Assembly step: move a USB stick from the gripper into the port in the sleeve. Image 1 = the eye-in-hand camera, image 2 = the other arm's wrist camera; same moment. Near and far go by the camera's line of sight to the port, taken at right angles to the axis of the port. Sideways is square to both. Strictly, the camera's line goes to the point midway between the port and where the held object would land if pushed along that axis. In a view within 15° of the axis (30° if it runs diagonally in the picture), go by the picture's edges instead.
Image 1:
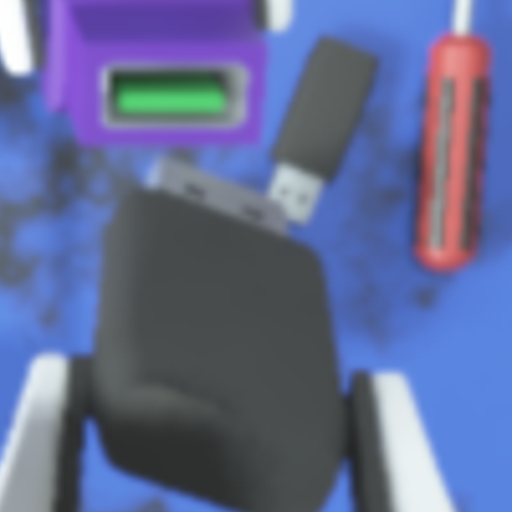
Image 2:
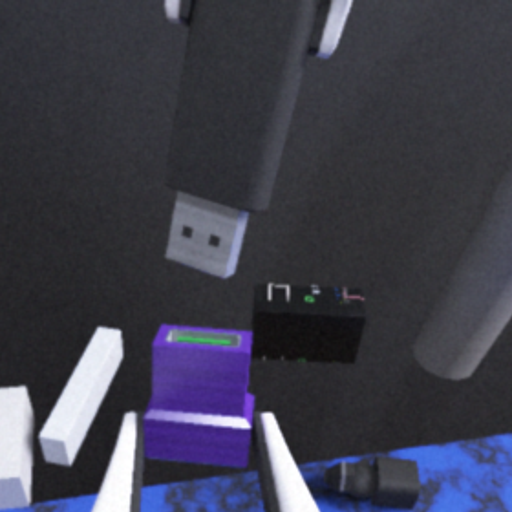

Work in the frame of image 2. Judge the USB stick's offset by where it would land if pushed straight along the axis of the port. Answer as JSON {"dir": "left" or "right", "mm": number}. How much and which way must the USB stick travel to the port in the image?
{"dir": "right", "mm": 1.3}
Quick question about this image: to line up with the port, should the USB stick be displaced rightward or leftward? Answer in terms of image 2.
It should be displaced rightward.
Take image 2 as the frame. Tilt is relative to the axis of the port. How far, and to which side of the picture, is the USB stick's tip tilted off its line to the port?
10° to the left
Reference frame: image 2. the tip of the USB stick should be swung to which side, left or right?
right
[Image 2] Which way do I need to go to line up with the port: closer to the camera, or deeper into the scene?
Closer to the camera.
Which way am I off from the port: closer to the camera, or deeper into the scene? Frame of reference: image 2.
Deeper into the scene.
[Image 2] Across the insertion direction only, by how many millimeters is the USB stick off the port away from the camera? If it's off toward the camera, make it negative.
+6.0 mm
